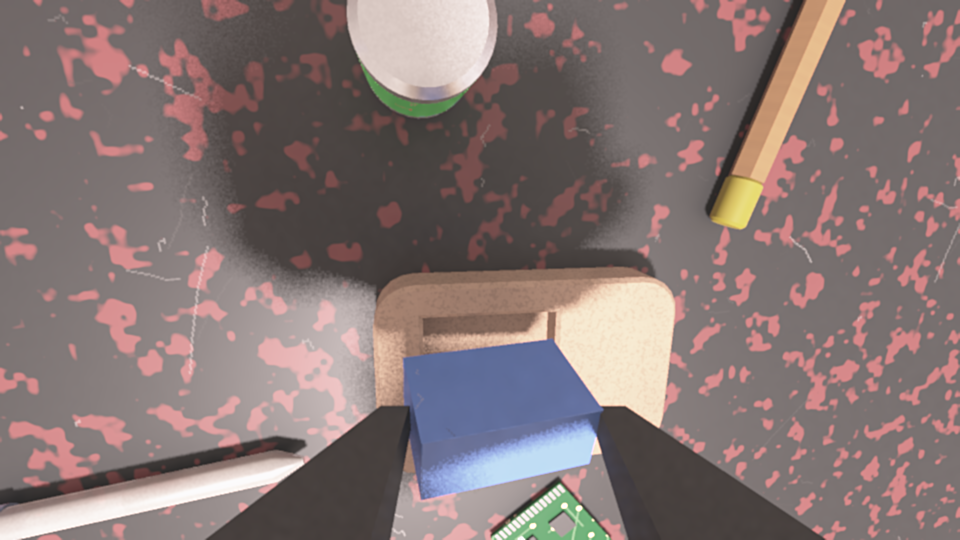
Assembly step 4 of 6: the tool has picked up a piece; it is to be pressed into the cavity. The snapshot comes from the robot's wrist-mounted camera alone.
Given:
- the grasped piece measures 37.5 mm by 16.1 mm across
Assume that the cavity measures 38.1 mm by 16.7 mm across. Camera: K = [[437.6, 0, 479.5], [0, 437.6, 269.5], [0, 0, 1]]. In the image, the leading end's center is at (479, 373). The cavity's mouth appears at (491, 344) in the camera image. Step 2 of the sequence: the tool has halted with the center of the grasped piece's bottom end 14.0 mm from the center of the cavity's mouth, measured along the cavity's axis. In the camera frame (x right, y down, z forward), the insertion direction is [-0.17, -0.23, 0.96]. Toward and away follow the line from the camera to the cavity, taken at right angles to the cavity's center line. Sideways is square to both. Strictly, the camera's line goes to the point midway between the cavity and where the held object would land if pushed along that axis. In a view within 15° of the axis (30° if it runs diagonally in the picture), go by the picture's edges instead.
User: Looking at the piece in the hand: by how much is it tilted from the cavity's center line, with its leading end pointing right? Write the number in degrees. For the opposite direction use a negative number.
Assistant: -1
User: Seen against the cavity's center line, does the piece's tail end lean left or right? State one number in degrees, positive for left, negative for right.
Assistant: -1
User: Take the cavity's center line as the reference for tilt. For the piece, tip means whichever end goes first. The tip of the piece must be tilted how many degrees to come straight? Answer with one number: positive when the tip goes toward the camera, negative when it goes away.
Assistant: -16°
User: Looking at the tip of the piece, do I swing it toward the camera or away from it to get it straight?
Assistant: Away
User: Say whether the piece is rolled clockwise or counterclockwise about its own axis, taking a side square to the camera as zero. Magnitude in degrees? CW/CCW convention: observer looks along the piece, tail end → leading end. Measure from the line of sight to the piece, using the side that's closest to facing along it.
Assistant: 21° clockwise
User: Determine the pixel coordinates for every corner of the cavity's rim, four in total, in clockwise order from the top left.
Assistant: (422, 319), (557, 312), (554, 366), (424, 376)
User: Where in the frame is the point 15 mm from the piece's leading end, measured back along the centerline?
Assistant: (498, 417)
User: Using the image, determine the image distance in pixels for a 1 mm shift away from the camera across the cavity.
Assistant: 3.2
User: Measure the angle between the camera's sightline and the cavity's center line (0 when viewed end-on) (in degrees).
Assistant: 26
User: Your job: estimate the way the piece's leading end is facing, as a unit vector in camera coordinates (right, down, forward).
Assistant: [-0.28, -0.46, 0.84]
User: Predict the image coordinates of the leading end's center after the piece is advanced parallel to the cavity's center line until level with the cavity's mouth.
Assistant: (470, 350)
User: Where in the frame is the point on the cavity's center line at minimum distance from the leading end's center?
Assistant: (502, 366)
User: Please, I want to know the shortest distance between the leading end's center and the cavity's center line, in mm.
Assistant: 6.2
